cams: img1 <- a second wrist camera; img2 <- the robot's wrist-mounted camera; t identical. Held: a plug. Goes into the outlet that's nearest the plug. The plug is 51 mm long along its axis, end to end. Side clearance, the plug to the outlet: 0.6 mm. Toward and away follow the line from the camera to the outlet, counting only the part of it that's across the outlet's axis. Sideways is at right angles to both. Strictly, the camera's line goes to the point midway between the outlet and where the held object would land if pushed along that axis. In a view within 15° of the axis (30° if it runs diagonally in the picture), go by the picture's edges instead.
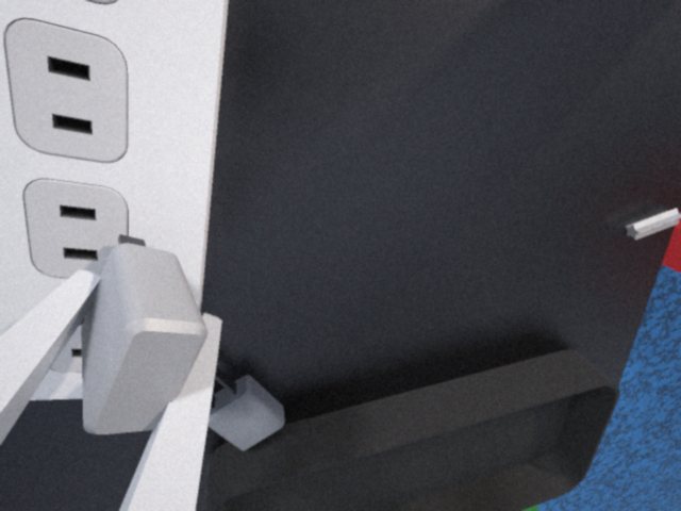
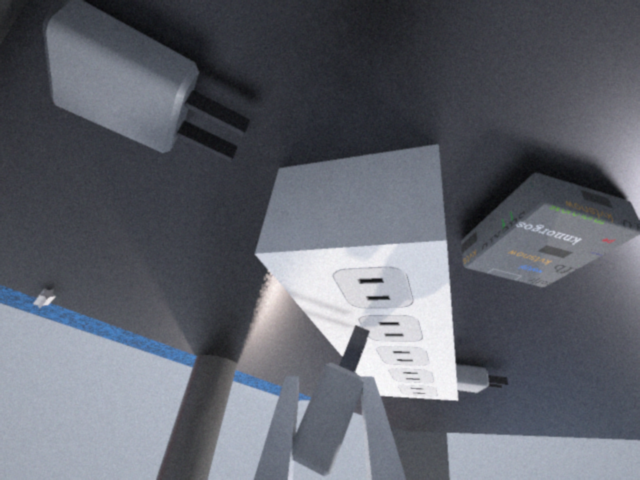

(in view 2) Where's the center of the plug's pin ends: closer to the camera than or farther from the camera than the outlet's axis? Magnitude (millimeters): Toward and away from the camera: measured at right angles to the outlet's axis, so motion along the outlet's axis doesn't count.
2.2 mm closer

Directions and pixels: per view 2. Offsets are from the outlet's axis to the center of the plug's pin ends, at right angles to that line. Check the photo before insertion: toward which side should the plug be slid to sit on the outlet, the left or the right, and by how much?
The right, 12.2 mm

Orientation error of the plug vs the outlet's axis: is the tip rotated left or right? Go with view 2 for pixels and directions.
Right

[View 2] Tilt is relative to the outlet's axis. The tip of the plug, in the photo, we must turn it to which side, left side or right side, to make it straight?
left

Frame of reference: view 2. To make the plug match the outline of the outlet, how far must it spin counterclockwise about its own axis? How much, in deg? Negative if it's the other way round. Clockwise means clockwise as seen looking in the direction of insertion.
17

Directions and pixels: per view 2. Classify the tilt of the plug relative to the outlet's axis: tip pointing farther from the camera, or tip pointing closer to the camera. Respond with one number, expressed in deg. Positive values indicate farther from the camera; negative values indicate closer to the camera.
-3

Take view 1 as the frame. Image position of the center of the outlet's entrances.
(79, 234)

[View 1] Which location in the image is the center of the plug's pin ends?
(123, 257)

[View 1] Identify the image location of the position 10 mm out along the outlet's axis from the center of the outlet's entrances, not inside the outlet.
(65, 249)

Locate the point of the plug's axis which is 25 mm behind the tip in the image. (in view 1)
(133, 307)

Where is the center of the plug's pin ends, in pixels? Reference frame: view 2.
(361, 332)

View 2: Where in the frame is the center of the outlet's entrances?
(391, 329)

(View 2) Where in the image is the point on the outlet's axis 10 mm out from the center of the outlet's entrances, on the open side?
(391, 353)

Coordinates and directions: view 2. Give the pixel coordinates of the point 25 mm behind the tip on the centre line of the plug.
(338, 392)

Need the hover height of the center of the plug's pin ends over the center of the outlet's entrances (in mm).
3.1

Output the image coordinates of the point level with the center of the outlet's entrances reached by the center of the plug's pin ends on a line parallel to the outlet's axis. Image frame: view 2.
(362, 325)

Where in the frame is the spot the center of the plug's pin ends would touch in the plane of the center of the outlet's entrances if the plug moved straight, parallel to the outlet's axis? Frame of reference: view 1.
(126, 252)

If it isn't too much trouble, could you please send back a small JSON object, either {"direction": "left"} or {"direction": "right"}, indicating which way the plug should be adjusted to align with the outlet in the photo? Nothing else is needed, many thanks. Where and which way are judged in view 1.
{"direction": "left"}

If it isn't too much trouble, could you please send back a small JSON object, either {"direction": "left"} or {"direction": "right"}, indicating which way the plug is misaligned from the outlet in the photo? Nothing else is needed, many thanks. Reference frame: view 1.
{"direction": "right"}
